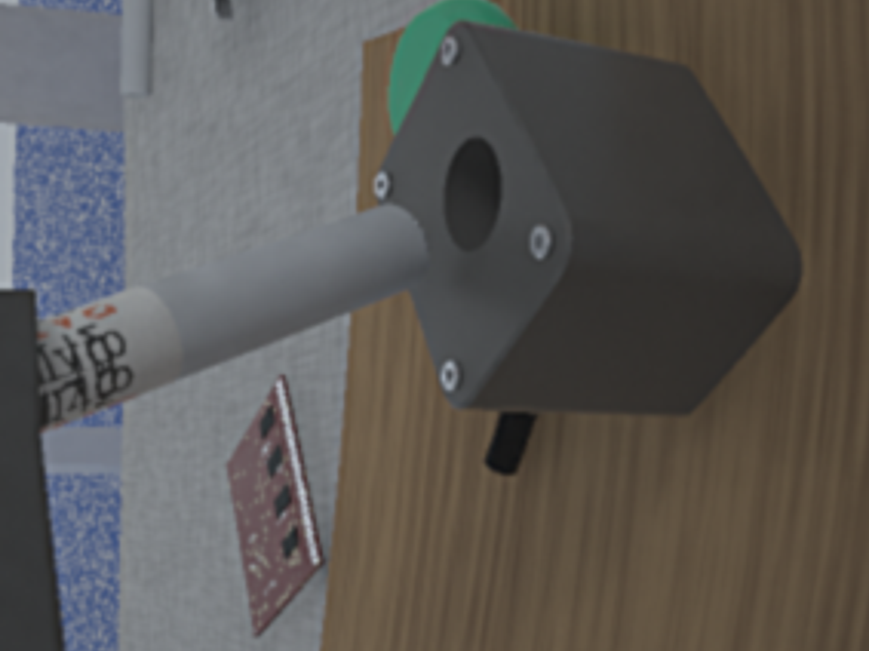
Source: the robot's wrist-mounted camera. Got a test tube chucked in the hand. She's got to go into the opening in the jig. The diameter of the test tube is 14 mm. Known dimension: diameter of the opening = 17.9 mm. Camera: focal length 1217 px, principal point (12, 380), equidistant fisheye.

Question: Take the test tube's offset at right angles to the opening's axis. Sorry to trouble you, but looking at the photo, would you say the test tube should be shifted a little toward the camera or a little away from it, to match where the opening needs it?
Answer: toward

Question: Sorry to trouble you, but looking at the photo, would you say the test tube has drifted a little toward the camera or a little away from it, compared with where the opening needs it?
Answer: away

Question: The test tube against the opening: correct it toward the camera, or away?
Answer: toward the camera

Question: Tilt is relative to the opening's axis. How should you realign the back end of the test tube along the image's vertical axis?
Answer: Tilt it up

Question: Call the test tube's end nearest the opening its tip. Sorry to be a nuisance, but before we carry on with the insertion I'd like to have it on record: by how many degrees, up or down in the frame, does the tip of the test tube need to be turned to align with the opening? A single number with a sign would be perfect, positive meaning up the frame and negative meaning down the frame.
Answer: -17°

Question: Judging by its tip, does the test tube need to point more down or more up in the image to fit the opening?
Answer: down

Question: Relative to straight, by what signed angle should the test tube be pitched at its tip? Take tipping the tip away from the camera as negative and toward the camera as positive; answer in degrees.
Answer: +19°

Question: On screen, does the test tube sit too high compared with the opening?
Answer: No

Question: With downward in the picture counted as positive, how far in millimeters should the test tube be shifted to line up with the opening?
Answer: -9 mm
